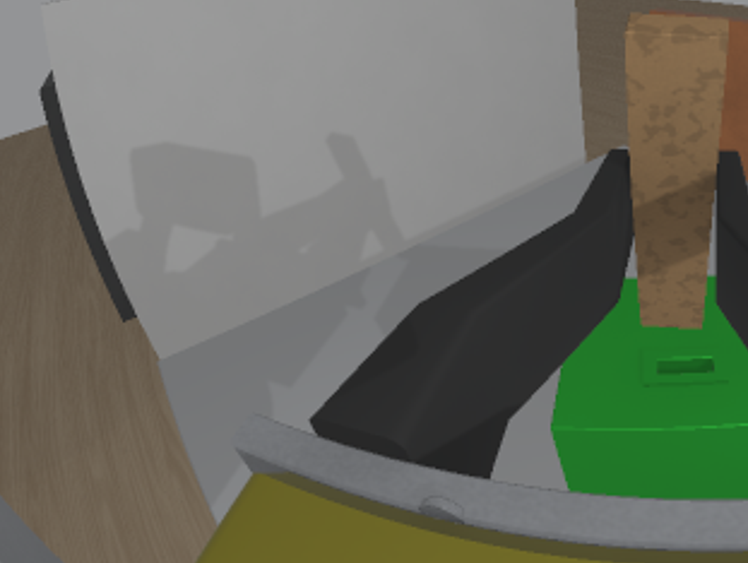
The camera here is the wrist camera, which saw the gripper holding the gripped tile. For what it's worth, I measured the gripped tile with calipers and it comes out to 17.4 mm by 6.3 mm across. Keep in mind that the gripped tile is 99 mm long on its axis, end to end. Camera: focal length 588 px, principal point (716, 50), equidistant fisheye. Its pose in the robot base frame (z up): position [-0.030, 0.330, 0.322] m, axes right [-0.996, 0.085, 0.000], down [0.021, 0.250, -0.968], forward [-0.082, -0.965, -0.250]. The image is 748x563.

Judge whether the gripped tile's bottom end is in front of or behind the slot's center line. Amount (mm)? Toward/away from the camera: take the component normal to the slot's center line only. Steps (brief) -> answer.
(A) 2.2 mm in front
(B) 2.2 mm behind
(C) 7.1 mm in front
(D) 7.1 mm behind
Leading end at (672, 318), slot at (685, 365)
Gap along the axis ≈ 27.0 mm
Pushed straight in, it lands at (675, 380)
Its miss has a component of 15.3 px toward the viewer
Scale that way ≈ 2.16 px/mm
Offset = 15.3 / 2.16 = 7.1 mm
Answer: C
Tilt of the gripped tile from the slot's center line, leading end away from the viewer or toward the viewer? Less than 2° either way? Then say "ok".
away
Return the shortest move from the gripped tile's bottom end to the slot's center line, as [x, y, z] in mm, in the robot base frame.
[-3.2, -7.1, 0.0]
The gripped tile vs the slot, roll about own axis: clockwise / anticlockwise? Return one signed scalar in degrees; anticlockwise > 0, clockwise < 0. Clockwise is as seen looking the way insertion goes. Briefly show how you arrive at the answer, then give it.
Across its leading end, its midline runs from (641, 316) to (702, 319)
Matched to the slot, that would run from (641, 318) to (702, 317)
So it's rolled about 5° clockwise
Answer: -5
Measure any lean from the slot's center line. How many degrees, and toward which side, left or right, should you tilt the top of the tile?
2 degrees, left
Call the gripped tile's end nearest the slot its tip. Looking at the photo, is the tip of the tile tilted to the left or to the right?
To the left.
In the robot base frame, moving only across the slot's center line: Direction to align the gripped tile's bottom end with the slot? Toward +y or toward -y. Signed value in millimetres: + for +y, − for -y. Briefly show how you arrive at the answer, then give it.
Move to the right ≈ 3.2 mm, along [-1.00, 0.00, 0.00]
Move away from the viewer ≈ 7.1 mm, along [0.00, -1.00, 0.00]
y: 3.2 × 0.0 + 7.1 × -1.0 = -7.1 mm
Answer: -7.1
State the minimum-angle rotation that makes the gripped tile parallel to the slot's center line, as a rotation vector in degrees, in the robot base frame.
[20, 2, 0]
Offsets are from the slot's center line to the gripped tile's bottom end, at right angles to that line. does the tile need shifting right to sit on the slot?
yes
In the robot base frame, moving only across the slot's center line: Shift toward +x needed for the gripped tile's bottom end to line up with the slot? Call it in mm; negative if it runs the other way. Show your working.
Move to the right ≈ 3.2 mm, along [-1.00, 0.00, 0.00]
Move away from the viewer ≈ 7.1 mm, along [0.00, -1.00, 0.00]
x: 3.2 × -1.0 + 7.1 × 0.0 = -3.2 mm
Answer: -3.2
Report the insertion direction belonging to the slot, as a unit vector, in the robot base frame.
[0.00, 0.00, -1.00]
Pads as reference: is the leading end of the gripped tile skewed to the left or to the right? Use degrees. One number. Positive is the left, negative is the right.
4
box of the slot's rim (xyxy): [657, 357, 713, 373]
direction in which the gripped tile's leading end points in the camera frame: [-0.06, 0.82, 0.57]
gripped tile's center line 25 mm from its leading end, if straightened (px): (668, 247)
